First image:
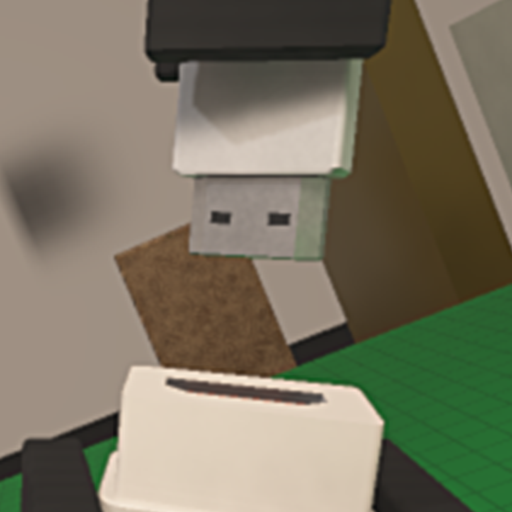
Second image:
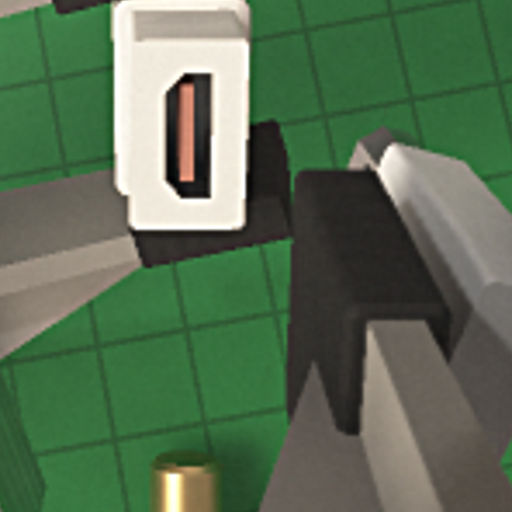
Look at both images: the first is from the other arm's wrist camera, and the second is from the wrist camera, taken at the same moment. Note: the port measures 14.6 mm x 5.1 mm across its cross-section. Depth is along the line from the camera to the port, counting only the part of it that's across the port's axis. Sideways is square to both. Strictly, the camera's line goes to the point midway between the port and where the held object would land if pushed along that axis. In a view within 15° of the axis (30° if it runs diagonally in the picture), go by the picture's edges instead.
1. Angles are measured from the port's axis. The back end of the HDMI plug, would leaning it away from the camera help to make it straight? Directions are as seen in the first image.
No

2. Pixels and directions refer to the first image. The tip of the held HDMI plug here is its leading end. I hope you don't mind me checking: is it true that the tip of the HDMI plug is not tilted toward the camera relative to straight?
No

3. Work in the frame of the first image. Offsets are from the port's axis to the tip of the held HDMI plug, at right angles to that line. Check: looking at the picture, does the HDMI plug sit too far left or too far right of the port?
Too far left

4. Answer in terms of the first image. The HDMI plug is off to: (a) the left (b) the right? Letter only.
a

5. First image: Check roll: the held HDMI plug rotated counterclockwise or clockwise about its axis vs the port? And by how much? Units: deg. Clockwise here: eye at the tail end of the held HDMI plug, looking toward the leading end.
18° clockwise

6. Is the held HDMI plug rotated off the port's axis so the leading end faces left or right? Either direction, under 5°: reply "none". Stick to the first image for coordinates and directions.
none

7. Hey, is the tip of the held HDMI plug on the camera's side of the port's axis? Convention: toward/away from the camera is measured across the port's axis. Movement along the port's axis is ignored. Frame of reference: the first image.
no

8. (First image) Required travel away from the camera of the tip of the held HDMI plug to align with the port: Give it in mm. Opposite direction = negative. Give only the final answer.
-16.0
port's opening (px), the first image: (243, 391)
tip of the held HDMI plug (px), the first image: (251, 257)
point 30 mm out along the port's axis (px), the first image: (279, 65)
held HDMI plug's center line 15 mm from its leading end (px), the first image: (263, 120)
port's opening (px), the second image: (187, 137)
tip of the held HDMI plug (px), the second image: (361, 190)
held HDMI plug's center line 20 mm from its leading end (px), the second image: (435, 305)
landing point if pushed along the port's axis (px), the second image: (337, 139)
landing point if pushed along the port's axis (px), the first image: (240, 356)
